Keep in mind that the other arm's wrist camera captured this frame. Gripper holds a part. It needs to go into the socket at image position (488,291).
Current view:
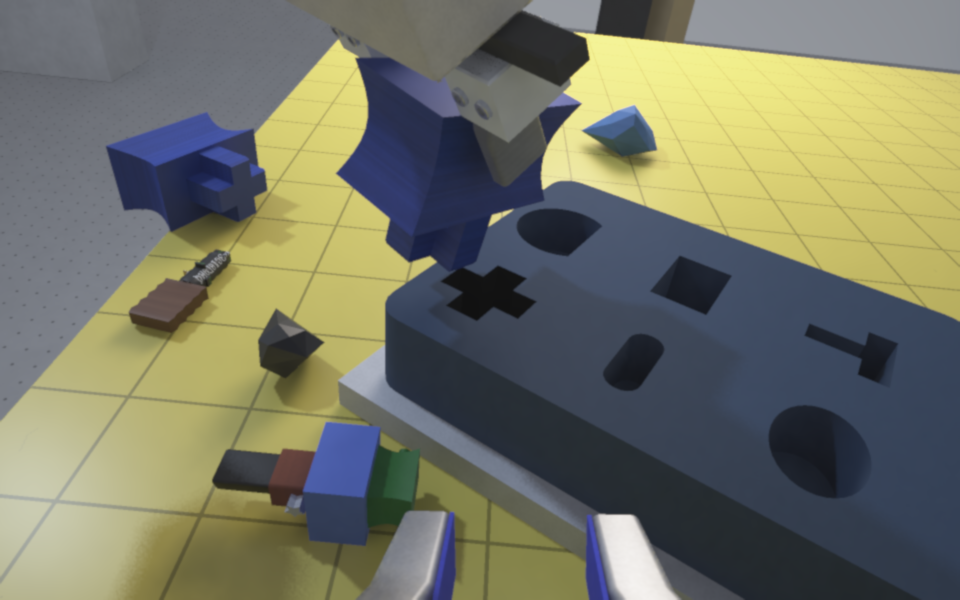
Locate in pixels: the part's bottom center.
(431, 243)
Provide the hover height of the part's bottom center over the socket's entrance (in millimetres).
14.3 mm
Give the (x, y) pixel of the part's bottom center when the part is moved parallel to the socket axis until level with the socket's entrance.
(429, 279)
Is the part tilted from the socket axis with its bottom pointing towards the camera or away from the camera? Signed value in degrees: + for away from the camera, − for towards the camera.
-1
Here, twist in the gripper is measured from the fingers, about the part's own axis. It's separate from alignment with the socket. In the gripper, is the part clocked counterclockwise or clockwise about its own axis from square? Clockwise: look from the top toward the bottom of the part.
counterclockwise
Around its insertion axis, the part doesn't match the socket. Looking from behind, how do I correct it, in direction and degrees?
Counter-clockwise by 10°
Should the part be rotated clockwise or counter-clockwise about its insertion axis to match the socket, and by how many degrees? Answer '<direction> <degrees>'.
counter-clockwise 10
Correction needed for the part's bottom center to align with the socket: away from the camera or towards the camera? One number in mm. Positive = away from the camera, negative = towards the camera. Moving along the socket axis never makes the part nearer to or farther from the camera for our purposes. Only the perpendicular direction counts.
-3.9
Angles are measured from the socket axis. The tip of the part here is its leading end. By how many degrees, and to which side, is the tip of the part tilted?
11° to the left
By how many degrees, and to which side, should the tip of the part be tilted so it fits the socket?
11° to the right
